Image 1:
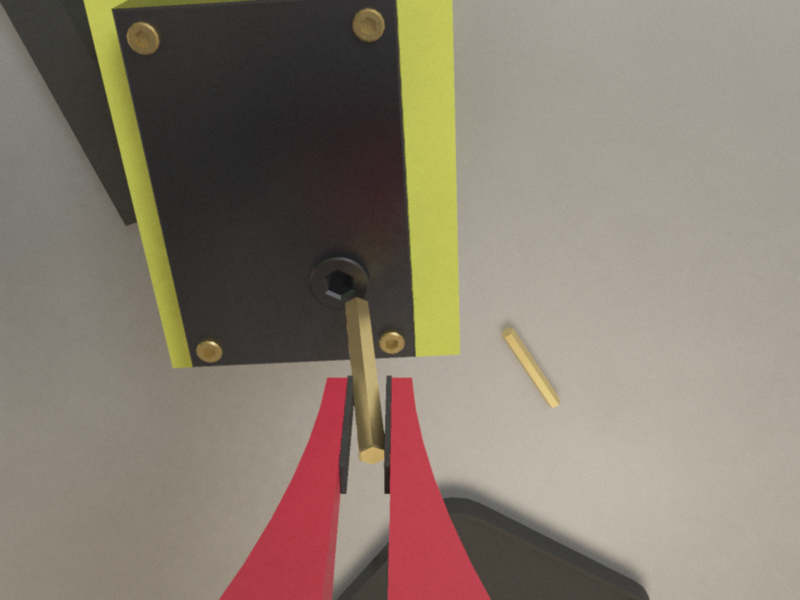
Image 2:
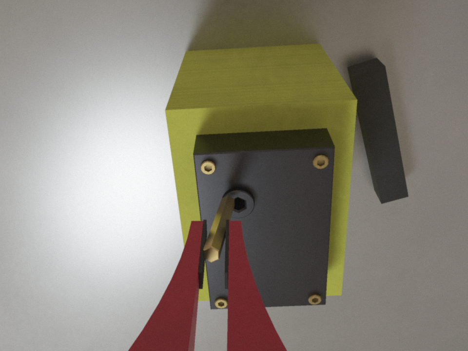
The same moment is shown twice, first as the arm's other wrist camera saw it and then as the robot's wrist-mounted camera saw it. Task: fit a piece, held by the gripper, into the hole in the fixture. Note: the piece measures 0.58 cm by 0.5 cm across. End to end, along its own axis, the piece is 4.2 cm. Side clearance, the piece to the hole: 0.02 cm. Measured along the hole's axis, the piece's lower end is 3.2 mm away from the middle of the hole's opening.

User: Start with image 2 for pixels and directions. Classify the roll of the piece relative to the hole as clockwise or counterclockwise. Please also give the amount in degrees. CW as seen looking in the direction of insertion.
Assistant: 3° clockwise

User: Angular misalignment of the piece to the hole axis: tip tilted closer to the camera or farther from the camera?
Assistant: Farther

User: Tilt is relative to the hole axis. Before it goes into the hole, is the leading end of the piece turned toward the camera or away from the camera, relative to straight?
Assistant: away

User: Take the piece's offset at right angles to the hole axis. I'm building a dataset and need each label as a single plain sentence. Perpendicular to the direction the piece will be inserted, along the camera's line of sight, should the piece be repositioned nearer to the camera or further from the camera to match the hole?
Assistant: It should be repositioned further from the camera.

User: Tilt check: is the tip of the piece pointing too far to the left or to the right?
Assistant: right

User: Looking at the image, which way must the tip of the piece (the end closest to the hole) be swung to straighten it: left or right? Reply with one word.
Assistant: left

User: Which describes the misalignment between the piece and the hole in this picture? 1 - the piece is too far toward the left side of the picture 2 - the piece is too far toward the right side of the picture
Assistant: 1
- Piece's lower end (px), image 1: (356, 306)
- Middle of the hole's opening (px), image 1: (339, 284)
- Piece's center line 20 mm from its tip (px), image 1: (363, 369)
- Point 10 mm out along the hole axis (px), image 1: (336, 307)
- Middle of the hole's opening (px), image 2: (238, 205)
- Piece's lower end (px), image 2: (228, 201)
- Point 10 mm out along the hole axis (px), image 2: (238, 219)
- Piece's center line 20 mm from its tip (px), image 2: (221, 223)
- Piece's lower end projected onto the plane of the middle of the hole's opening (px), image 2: (228, 197)
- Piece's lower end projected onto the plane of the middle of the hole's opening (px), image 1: (357, 298)
